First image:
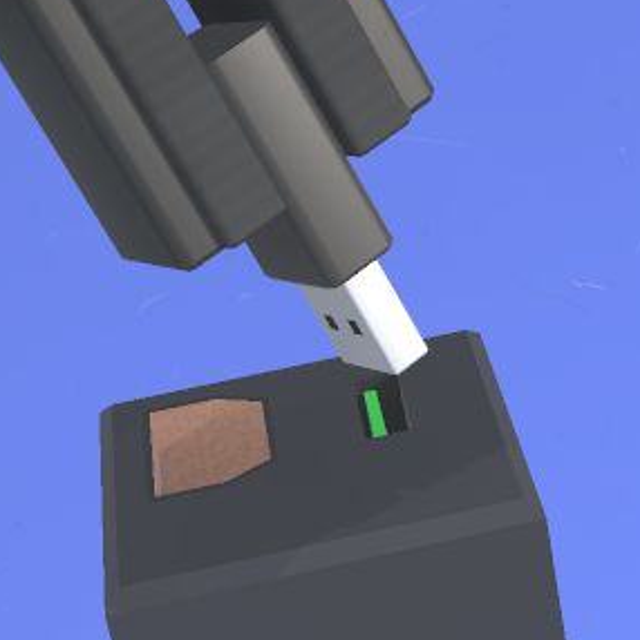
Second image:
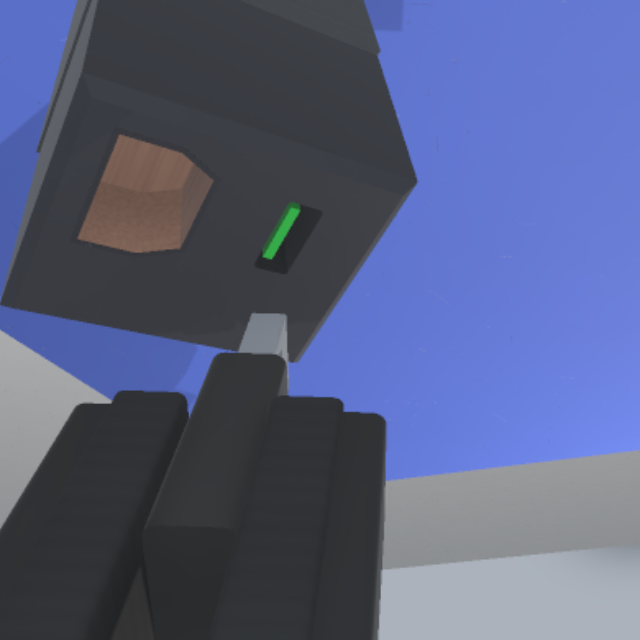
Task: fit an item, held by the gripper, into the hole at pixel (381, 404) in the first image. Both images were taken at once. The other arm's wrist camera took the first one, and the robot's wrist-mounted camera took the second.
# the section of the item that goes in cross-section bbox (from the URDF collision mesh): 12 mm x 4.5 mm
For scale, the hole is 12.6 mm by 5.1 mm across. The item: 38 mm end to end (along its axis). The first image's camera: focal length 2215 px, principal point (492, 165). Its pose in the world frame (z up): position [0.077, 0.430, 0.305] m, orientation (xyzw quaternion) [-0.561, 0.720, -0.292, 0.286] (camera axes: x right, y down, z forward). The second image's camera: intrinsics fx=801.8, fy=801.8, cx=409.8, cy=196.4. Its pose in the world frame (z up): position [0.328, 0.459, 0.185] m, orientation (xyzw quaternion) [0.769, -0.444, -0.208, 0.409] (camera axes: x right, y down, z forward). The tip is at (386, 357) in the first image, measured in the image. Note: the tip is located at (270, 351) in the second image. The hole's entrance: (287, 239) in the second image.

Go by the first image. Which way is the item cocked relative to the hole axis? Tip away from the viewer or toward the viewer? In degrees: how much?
Toward, 8 degrees

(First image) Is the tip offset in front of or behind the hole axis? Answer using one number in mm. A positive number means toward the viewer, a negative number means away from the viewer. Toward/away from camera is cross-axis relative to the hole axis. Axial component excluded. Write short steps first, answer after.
The first image: tip at (386, 357), hole at (381, 404)
The second image: tip at (270, 351), hole at (287, 239)
Let g be the gap along the axis, d the offset away from the first image's camera, and s the offset to the right in the first image
s ≈ 1.4 mm
In the first image it looks 4.7 mm out along the axis: 0.86 g + 0.51 d = 4.7
In the second image it looks 14.4 mm out along the axis: 0.68 g - 0.63 d + 0.38 s = 14.4
Solving: g = 11.3 mm, d = -9.8 mm
Final answer: +9.8

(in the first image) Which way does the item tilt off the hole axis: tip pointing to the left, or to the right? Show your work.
Tip at (386, 357)
30 mm back along its center line: (243, 112)
If it were straight, that would be at (336, 93)
The difference has a component of 96.3 px to the left
At about 10.24 px/mm, that's 96.3 / 10.24 = 9.4 mm
Its tail end leans asin(9.4 / 30) = 18° that way, so its tip points to the right
Final answer: Right

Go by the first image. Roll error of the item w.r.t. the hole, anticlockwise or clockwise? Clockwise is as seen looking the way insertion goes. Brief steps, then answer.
Across its tip, its midline runs from (369, 370) to (402, 344)
Matched to the hole, that would run from (366, 367) to (405, 347)
So it's rolled about 26° anticlockwise
Final answer: Anticlockwise

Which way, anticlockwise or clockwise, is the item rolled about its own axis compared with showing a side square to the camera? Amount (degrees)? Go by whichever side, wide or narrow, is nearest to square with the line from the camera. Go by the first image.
Anticlockwise, 20 degrees
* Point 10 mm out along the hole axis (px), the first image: (366, 325)
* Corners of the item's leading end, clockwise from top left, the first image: (343, 363), (375, 339), (430, 350), (397, 376)
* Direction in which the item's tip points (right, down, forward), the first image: [0.46, 0.84, 0.30]
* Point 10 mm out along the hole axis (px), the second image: (293, 292)
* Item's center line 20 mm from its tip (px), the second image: (239, 457)
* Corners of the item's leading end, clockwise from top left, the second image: (251, 311), (286, 313), (289, 388), (256, 387)
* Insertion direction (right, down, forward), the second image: [-0.19, -0.63, 0.75]
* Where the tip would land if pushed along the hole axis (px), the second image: (266, 289)
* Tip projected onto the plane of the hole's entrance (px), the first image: (403, 449)

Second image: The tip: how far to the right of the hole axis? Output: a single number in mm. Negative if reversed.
-3.6

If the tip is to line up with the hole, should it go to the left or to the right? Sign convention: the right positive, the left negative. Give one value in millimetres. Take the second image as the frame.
+3.6
